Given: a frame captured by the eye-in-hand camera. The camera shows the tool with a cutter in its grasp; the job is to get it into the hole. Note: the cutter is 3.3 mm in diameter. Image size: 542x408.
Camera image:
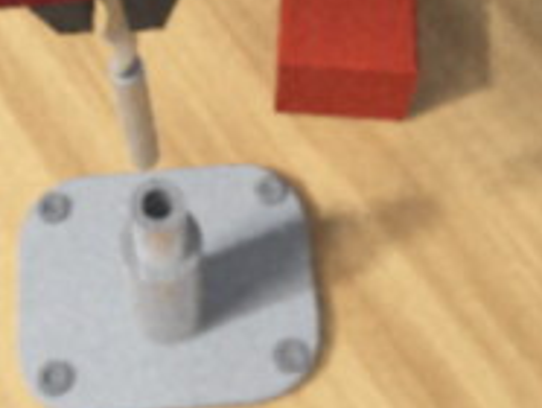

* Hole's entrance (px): [157, 204]
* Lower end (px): [145, 157]
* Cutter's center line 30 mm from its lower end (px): [118, 30]
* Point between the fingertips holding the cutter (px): [112, 1]
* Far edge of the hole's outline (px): [155, 188]
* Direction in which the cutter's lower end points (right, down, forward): [0.02, 0.55, 0.84]
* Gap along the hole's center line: 16.2 mm
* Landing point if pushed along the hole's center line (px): [151, 209]
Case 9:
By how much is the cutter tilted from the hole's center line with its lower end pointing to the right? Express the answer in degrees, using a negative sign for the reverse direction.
2
